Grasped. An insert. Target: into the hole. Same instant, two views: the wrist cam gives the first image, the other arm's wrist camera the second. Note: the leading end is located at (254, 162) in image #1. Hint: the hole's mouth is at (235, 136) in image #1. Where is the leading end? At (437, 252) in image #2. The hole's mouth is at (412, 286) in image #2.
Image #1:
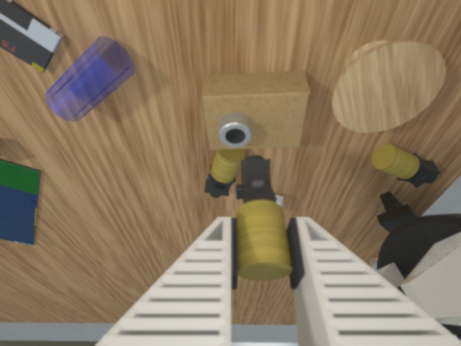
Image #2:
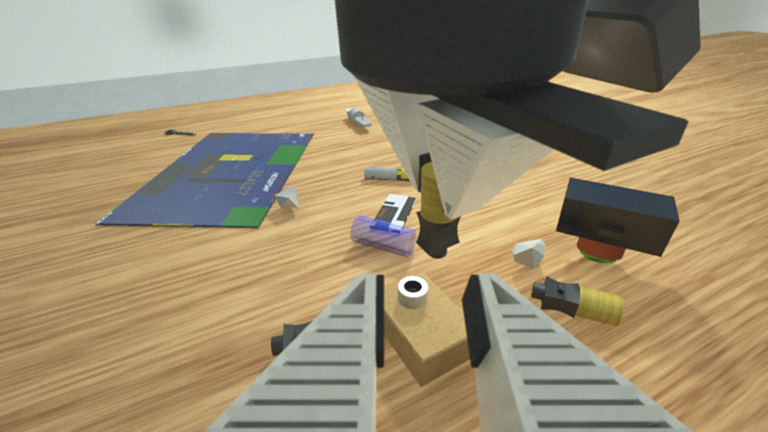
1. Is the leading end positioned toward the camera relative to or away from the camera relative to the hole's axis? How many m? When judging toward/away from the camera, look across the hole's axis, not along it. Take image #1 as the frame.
0.0072 m toward
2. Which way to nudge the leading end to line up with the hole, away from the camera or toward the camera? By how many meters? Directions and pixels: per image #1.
0.0072 m away
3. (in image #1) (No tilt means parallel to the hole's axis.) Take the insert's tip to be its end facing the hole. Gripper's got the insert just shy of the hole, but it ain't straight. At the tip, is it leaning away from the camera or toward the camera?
Toward
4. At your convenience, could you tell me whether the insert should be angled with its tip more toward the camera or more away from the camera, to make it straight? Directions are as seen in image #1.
Away
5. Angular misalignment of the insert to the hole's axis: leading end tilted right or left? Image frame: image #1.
Left
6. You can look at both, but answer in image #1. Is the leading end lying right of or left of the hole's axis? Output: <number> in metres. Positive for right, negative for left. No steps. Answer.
0.0074
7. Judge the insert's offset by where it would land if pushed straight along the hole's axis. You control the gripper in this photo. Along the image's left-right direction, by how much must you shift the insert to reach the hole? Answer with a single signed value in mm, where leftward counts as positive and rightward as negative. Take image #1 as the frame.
+7.4 mm
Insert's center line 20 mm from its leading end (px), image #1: (258, 208)
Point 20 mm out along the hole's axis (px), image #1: (235, 170)
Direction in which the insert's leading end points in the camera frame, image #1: [-0.02, -0.79, 0.62]
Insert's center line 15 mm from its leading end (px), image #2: (438, 225)
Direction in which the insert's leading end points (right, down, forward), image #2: [0.04, 0.81, 0.58]
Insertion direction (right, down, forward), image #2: [0.02, 0.84, 0.54]
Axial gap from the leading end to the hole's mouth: 0.0226 m
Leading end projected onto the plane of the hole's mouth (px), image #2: (434, 290)
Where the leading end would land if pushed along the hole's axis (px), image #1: (251, 123)
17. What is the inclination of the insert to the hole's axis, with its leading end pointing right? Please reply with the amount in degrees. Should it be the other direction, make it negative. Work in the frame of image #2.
1
